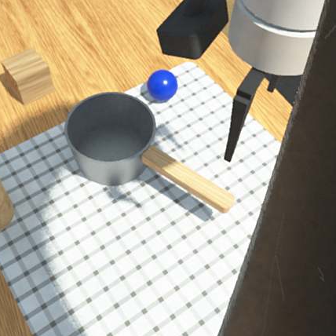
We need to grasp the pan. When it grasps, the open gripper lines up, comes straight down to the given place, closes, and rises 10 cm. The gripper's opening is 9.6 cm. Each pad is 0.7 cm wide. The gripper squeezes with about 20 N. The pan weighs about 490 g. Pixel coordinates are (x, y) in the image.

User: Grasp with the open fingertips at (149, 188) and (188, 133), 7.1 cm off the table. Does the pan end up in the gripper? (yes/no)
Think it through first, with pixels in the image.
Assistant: Way in: clear.
Between the pads: nothing. They close 0.8 cm short of it.
Answer: no
